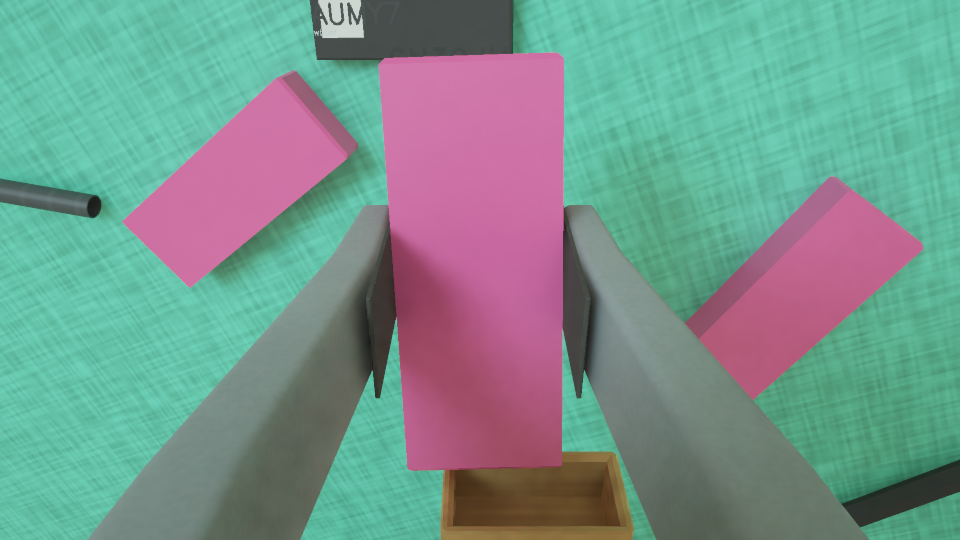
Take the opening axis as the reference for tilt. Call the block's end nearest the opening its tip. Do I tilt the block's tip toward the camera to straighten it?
No.
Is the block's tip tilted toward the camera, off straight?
Yes.
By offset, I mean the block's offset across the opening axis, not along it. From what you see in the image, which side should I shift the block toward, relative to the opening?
The right
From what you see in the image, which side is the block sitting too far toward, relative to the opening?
The left
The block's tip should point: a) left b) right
a
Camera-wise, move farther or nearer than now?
Nearer
